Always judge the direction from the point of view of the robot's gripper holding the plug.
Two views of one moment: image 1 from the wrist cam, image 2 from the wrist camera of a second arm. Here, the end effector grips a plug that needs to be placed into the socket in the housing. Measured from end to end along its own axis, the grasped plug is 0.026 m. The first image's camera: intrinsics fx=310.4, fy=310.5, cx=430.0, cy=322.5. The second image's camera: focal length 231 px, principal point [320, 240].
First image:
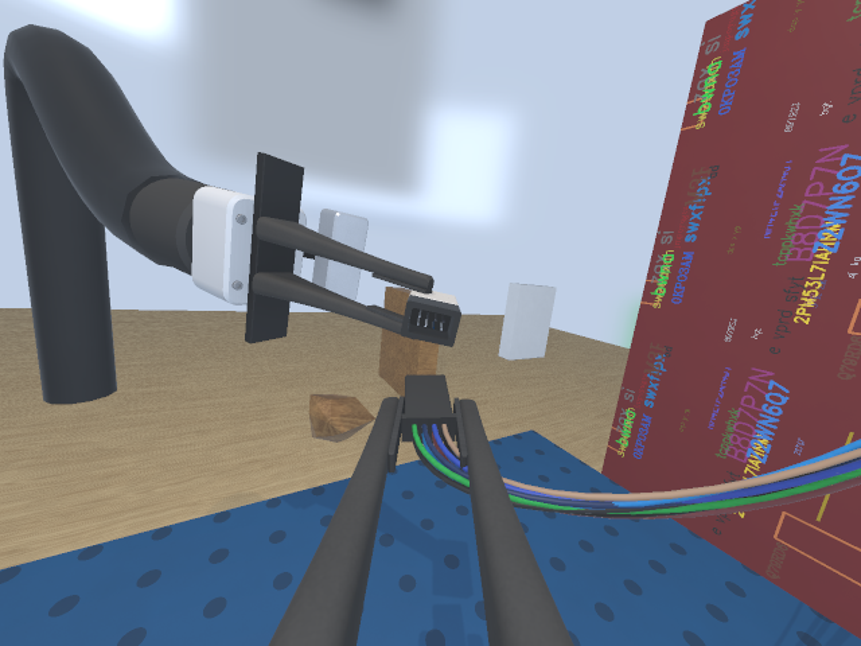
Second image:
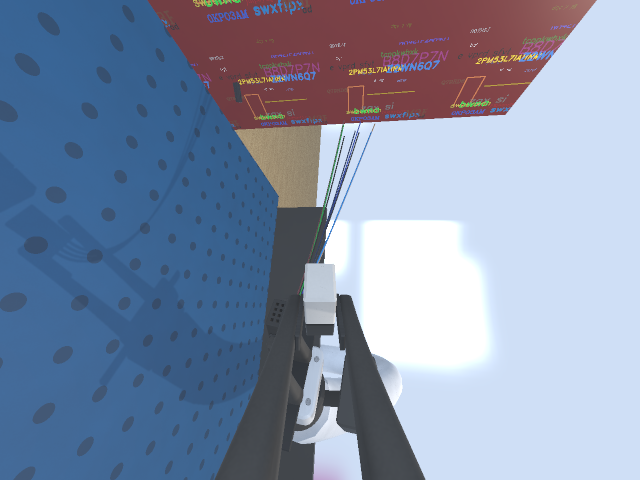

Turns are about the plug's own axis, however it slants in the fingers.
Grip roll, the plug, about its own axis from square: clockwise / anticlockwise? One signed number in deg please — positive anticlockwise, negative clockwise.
0
